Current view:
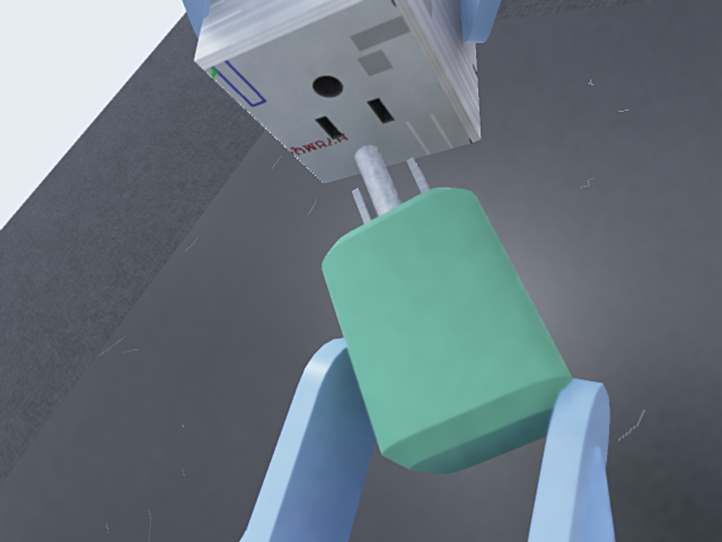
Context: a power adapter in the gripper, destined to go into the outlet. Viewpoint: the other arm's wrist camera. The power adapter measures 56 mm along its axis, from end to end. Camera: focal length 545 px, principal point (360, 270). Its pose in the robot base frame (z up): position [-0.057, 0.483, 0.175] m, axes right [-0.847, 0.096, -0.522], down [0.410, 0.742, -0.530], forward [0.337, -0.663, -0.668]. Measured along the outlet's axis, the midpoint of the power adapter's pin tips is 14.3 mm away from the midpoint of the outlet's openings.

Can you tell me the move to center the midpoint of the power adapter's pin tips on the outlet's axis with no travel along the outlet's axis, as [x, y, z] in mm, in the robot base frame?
[5.8, -0.6, 5.3]

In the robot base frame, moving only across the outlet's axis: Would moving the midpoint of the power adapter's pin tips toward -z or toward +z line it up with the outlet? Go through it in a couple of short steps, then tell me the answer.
Move to the right ≈ -7.8 mm, along [-0.82, 0.12, -0.56]
Move further from the camera ≈ -1.2 mm, along [0.50, -0.31, -0.81]
z: -7.8 × -0.56 + -1.2 × -0.81 = 5.3 mm
=> +z

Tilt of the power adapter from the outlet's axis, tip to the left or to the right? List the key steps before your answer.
Tip at (377, 168)
50 mm back along its center line: (478, 404)
If it were straight, that would be at (368, 425)
The difference has a component of 105.5 px to the right
At about 6.28 px/mm, that's 105.5 / 6.28 = 16.8 mm
Its tail end leans asin(16.8 / 50) = 20° that way, so its tip points to the left
=> left

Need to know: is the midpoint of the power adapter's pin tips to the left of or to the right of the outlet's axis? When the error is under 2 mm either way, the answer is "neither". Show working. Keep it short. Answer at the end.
Tip at (377, 168), outlet at (342, 105)
Gap along the axis ≈ 14.3 mm
Pushed straight in, it lands at (379, 111)
Its miss has a component of 37.2 px to the right
Scale that way ≈ 4.78 px/mm
Offset = 37.2 / 4.78 = 7.8 mm
=> right

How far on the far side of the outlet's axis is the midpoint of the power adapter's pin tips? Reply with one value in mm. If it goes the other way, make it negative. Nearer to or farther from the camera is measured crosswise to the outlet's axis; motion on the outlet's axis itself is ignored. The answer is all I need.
1.2

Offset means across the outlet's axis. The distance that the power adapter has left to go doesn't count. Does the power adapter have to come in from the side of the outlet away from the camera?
Yes

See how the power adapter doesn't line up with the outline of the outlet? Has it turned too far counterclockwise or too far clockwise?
clockwise

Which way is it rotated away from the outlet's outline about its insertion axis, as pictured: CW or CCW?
CW

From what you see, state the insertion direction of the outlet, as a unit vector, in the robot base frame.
[-0.27, -0.94, 0.19]

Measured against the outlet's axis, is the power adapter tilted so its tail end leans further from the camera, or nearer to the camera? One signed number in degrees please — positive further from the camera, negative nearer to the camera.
-7

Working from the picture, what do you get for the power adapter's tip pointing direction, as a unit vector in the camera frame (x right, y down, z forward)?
[-0.30, -0.82, 0.48]

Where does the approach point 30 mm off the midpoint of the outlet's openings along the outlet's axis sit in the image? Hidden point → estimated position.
(333, 232)

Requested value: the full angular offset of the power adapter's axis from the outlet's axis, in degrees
21
